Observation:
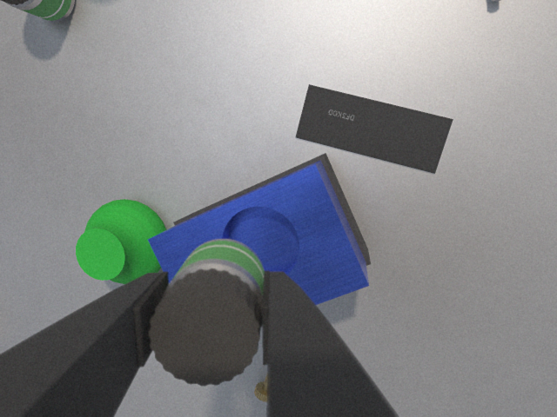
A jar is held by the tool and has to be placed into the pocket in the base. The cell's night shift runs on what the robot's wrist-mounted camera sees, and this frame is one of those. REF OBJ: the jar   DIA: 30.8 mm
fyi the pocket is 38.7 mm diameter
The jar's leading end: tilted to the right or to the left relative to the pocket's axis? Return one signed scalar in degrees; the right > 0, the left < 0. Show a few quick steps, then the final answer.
Leading end at (224, 276)
30 mm back along its center line: (212, 311)
If it were straight, that would be at (194, 310)
The difference has a component of 17.7 px to the right
At about 3.18 px/mm, that's 17.7 / 3.18 = 5.6 mm
Its back end leans asin(5.6 / 30) = 11° that way, so its leading end points to the left
So: -11
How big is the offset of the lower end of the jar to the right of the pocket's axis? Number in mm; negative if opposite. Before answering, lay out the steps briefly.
Leading end at (224, 276), pocket at (259, 245)
Gap along the axis ≈ 45.7 mm
Pushed straight in, it lands at (252, 245)
Its miss has a component of 7.2 px to the left
Scale that way ≈ 2.01 px/mm
Offset = 7.2 / 2.01 = 3.6 mm
So: -3.6
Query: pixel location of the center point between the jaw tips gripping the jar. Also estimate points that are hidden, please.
(217, 294)
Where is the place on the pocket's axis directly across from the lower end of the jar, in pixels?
(233, 277)
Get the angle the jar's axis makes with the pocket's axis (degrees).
11
